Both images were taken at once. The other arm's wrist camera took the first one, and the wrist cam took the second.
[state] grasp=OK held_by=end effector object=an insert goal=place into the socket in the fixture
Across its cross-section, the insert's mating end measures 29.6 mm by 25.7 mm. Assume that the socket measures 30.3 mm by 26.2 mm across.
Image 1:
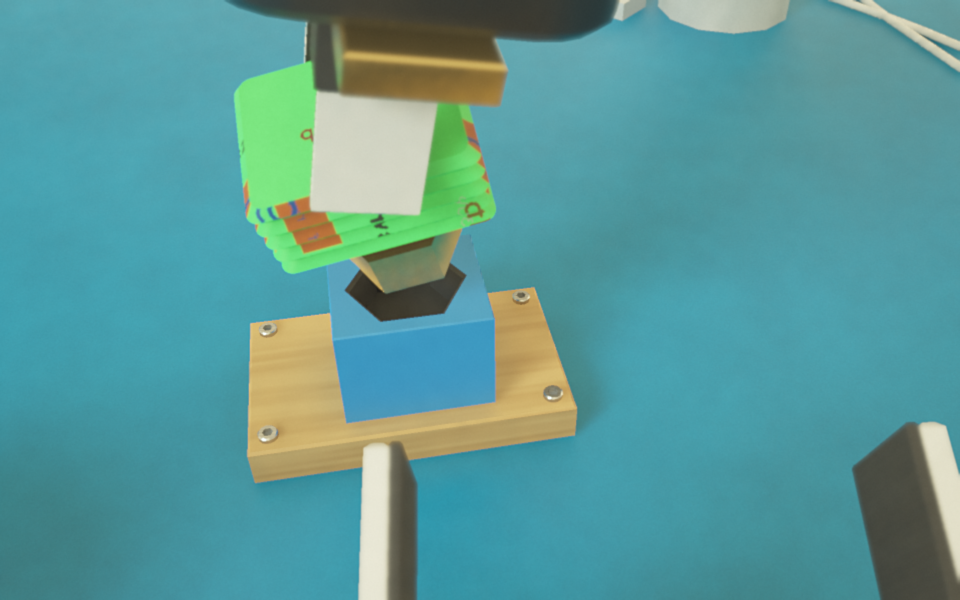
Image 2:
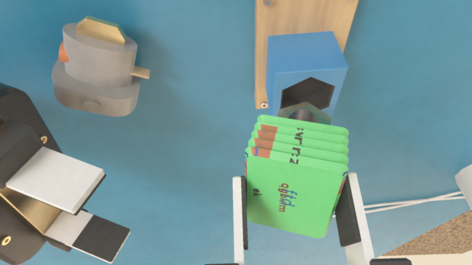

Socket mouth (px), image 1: (406, 282)
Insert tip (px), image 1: (406, 244)
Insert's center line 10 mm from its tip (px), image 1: (397, 222)
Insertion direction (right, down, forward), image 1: [0.01, 0.76, 0.65]
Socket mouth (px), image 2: (306, 98)
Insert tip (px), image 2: (303, 123)
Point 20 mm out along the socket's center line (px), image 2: (314, 127)
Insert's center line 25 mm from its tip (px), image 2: (296, 156)
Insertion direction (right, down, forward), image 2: [-0.06, -0.80, 0.60]
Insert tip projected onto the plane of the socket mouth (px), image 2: (297, 100)
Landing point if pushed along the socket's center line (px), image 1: (411, 294)

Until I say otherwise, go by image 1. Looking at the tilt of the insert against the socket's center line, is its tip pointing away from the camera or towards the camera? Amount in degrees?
20.4 deg away

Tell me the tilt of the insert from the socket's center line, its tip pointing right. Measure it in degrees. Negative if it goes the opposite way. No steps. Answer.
+10.9

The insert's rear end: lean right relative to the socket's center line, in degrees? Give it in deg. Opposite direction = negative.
-10.9

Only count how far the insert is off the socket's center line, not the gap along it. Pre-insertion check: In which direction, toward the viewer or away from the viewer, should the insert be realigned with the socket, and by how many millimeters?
Away from the viewer, 4.9 mm

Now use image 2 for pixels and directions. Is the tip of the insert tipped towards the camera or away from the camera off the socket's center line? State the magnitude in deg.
18.0 deg away

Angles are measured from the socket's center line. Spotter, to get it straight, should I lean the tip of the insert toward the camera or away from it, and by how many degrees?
Toward the camera, 18.0°
